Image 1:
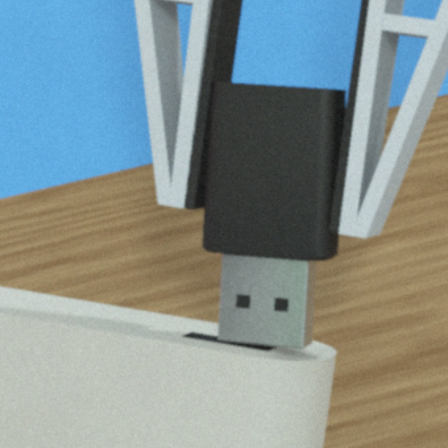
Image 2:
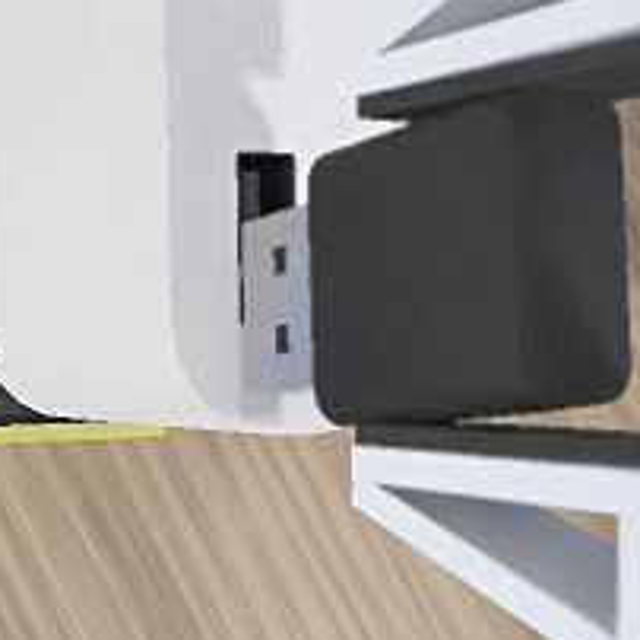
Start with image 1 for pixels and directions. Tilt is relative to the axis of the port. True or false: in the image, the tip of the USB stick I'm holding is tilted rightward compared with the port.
True

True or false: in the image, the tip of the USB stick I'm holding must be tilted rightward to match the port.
False

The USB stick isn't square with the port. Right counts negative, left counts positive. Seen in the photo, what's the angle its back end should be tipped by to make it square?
-5°

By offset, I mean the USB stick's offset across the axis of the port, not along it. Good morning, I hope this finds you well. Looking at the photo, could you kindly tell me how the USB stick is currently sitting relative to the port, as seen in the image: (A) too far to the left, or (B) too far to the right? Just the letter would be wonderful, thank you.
B

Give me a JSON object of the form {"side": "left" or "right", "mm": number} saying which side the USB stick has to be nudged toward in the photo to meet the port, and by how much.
{"side": "left", "mm": 5}

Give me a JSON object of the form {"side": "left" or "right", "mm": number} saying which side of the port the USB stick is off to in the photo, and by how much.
{"side": "right", "mm": 5}

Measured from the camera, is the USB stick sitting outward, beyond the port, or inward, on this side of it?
Inward
